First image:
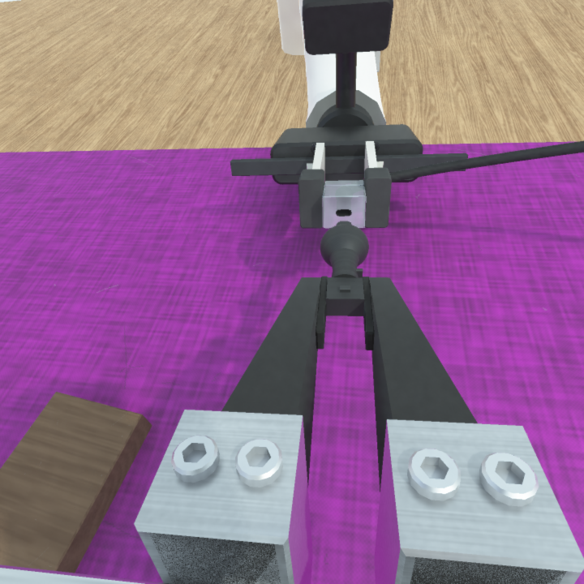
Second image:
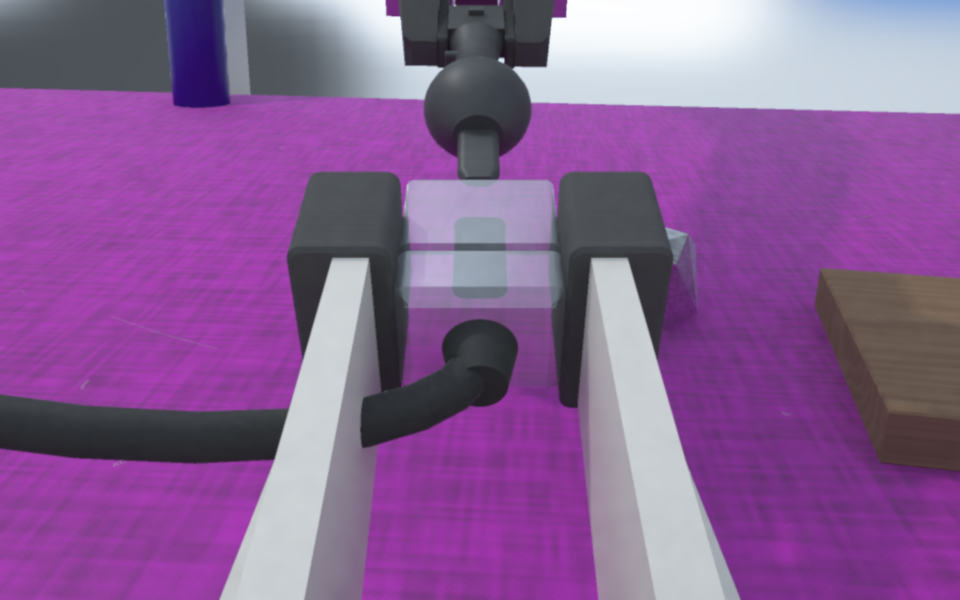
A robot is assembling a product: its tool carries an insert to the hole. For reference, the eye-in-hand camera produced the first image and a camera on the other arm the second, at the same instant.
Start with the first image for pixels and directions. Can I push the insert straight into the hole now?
Yes. It's lined up and straight, so guide it straight in.
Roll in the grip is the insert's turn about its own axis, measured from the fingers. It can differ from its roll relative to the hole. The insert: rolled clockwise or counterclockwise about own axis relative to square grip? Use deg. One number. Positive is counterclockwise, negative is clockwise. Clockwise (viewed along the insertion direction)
-0.6
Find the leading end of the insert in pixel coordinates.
[344, 222]
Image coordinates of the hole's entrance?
[343, 212]
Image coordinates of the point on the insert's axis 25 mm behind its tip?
[344, 250]
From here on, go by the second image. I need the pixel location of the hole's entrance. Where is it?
[480, 227]
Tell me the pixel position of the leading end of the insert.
[478, 181]
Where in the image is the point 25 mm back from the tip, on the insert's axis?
[477, 102]
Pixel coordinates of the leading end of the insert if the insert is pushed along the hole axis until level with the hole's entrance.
[478, 226]
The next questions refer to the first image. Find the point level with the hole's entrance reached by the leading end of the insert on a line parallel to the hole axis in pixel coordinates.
[344, 212]
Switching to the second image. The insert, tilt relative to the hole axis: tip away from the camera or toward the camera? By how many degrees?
Toward, 0.1°
